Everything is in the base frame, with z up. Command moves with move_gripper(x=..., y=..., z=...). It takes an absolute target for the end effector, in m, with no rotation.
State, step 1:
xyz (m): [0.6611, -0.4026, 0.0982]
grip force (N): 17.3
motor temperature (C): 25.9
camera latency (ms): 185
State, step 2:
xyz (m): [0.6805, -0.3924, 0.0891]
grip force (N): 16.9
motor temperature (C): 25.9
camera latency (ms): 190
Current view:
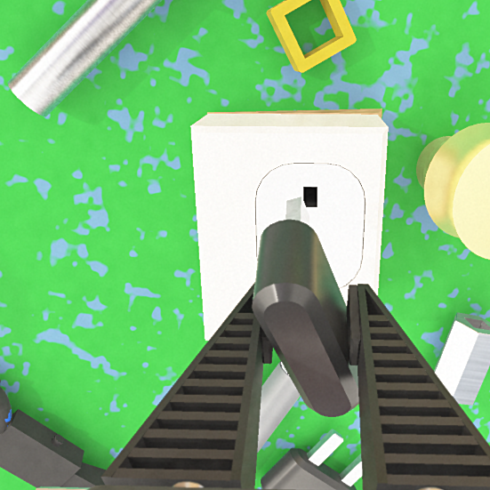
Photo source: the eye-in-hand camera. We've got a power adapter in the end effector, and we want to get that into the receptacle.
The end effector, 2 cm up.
move_gripper(x=0.6805, y=-0.3924, z=0.1091)
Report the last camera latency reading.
190 ms
